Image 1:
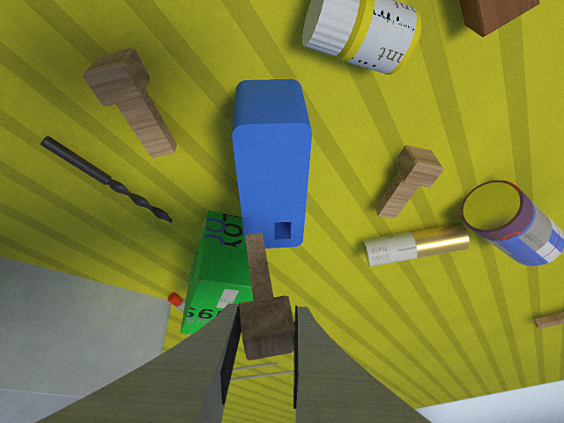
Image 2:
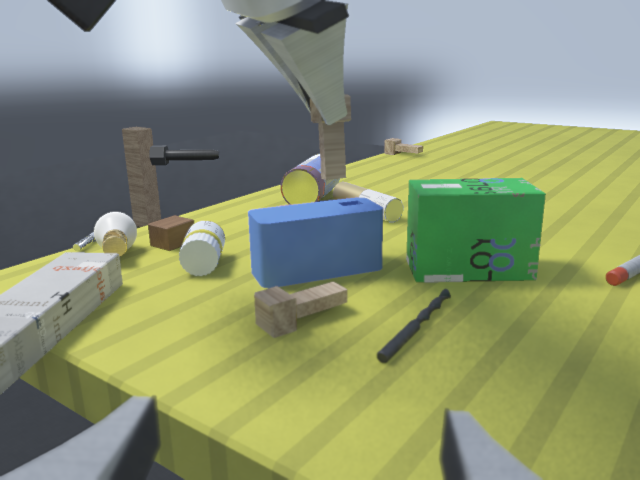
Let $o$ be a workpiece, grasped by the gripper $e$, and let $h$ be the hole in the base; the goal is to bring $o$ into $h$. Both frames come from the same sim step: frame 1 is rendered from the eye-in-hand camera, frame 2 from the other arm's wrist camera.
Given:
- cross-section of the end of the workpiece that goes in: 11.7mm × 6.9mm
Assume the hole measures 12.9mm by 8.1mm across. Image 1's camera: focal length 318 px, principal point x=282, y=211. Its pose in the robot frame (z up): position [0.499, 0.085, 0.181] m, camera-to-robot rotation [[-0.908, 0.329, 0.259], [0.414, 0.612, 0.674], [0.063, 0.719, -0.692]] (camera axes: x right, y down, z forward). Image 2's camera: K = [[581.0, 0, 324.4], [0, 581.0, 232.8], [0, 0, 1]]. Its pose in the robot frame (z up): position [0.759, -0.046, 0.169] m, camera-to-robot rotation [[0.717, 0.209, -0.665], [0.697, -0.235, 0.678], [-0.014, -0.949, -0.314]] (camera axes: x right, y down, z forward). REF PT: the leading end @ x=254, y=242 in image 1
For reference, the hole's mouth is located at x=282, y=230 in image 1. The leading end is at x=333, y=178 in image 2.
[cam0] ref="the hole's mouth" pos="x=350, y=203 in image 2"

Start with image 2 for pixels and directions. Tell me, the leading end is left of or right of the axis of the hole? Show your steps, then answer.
Leading end at x=333, y=178, hole at x=350, y=203
Gap along the axis ≈ 19.0 mm
Pushed straight in, it lands at x=334, y=212
Its miss has a component of 16.6 px left
Scale that way ≈ 1.77 px/mm
Offset = 16.6 / 1.77 = 9.4 mm
=> left

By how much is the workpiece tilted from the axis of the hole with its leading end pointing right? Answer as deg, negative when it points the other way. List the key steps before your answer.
Leading end at x=333, y=178
20 mm back along its center line: x=331, y=140
If it were straight, that would be at x=333, y=141
The difference has a component of 1.6 px left
At about 1.89 px/mm, that's 1.6 / 1.89 = 0.8 mm
Its tail end leans asin(0.8 / 20) = 2° that way, so its leading end points right
=> 2

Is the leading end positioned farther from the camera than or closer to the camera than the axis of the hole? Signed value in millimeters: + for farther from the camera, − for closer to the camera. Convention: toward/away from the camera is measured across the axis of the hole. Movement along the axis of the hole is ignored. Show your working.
Image 2: leading end at x=333, y=178, hole at x=350, y=203
Image 1: leading end at x=254, y=242, hole at x=282, y=230
Let g be the gap along the axis, d the offset away from image 2's camera, and s the offset to the right in image 2
s ≈ -9.4 mm
In image 2 it looks 13.5 mm out along the axis: 0.96 g + 0.26 d = 13.5
In image 1 it looks -12.0 mm across the axis (right is positive): 0.9 d - 0.44 s = -12.0
Solving: g = 18.9 mm, d = -17.9 mm
=> -17.9

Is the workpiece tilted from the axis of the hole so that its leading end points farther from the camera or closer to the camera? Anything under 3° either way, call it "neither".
closer
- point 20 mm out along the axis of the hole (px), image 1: x=285, y=264
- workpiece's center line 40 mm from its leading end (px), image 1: x=268, y=337
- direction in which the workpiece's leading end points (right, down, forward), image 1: [-0.17, -0.71, 0.68]
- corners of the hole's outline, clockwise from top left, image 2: x=337, y=202, x=358, y=200, x=363, y=203, x=343, y=206
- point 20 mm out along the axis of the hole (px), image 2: x=350, y=169
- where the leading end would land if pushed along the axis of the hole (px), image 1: x=254, y=209

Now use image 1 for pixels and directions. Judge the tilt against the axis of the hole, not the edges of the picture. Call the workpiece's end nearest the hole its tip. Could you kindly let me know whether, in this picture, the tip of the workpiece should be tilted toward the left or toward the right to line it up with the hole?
The tip should be tilted toward the right.

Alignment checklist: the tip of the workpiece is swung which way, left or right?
left
